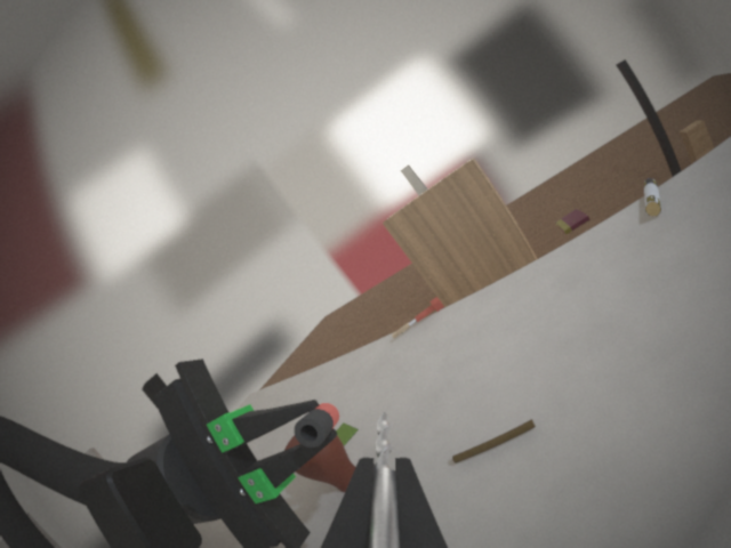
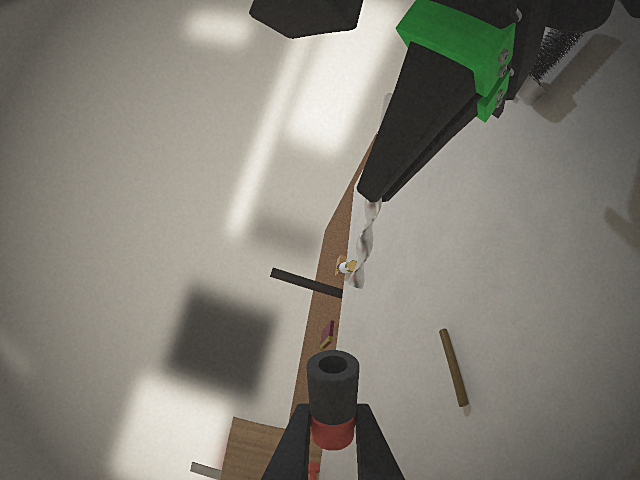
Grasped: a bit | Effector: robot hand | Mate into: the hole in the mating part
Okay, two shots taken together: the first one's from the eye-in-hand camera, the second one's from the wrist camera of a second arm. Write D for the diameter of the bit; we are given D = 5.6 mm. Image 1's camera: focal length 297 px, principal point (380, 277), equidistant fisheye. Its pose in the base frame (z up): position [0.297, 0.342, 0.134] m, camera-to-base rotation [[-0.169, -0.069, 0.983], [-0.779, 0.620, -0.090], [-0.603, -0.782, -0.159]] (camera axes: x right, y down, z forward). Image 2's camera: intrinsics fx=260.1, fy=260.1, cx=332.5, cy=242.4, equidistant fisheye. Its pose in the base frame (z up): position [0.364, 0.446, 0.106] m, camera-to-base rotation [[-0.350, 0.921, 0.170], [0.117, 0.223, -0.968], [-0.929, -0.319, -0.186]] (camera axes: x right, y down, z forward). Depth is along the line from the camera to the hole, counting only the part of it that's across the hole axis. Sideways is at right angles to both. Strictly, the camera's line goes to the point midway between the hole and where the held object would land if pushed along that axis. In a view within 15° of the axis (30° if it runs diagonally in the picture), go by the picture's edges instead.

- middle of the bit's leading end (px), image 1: (384, 418)
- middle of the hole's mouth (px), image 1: (309, 433)
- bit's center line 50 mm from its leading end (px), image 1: (384, 511)
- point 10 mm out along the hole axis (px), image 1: (301, 440)
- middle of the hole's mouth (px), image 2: (333, 364)
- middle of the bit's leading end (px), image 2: (355, 285)
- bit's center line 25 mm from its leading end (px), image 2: (370, 215)
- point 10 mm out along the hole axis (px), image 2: (333, 331)
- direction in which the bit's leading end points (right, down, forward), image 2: [-0.17, 0.95, 0.28]
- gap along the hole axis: 8.6 mm
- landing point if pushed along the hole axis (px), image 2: (354, 307)
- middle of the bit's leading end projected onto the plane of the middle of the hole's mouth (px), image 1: (385, 413)
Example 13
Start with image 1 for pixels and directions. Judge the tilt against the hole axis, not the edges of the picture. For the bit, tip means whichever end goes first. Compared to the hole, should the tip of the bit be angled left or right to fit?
Right.
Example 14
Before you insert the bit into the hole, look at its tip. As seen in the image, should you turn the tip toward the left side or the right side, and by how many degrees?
The right side, 7.0 degrees
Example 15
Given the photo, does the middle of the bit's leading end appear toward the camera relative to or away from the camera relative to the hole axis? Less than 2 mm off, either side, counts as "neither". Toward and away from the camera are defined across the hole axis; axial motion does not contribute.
toward
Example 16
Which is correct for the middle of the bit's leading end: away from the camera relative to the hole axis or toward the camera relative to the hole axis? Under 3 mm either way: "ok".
toward
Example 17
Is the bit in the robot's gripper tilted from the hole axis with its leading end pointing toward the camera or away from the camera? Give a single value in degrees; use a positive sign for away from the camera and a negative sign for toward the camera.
-7.6
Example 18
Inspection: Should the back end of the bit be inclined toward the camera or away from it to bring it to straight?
The back end should be inclined 7.6° toward the camera.
